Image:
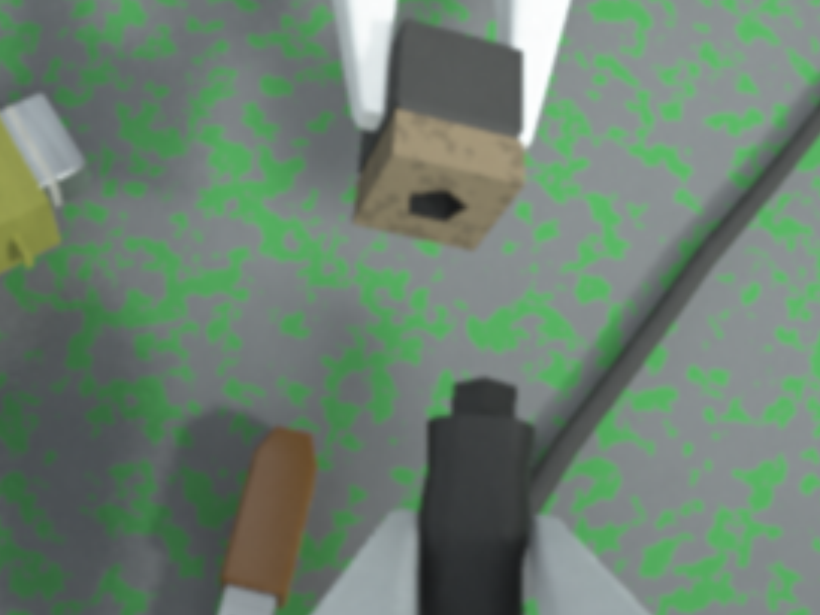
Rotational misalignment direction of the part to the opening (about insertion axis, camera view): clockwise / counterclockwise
counterclockwise
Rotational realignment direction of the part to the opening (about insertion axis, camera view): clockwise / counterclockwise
clockwise
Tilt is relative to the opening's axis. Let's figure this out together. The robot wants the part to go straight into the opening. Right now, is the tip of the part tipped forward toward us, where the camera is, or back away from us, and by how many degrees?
Forward toward us, 3 degrees.
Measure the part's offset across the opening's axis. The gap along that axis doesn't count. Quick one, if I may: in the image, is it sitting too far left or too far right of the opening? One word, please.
right
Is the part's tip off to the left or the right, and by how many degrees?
The right, 2°
